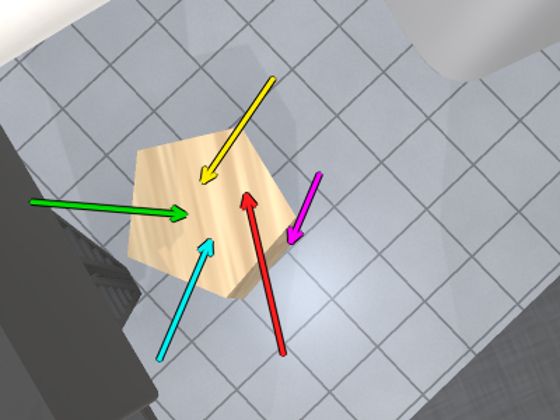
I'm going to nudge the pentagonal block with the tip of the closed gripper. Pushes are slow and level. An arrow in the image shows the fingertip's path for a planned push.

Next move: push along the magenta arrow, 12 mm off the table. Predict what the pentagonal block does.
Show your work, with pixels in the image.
The push goes from [319, 174] to [290, 241].
In the image, it goes mostly down.
The center of mass is at [217, 219]. Projected to the push's height, it's at [221, 222].
The push's line passes right of the center of mass.
Pushing down, right of the center of mass, turns it clockwise.
Answer: It slides, and turns clockwise by about 15° (seen from above).
